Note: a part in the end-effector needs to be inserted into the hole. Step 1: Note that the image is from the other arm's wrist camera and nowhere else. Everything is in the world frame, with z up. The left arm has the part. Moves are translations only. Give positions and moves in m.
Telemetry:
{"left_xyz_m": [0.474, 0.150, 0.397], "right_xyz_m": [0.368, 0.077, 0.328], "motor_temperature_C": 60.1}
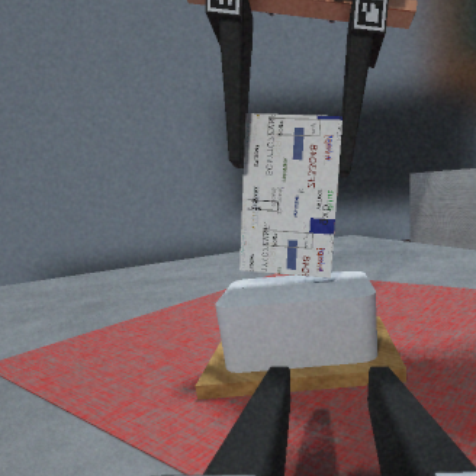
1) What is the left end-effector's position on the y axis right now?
0.150

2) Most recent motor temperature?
60.1 C
